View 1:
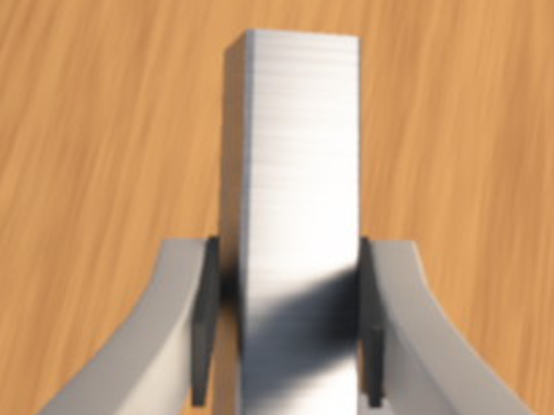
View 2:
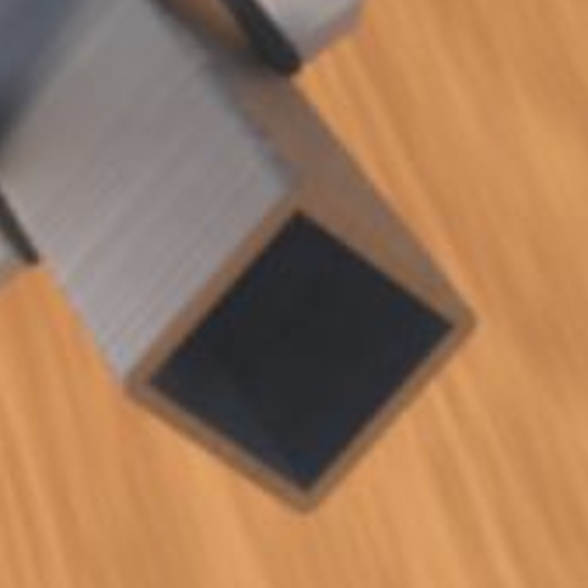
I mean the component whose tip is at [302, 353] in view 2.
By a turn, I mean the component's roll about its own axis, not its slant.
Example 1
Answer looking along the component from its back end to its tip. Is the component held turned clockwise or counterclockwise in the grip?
clockwise
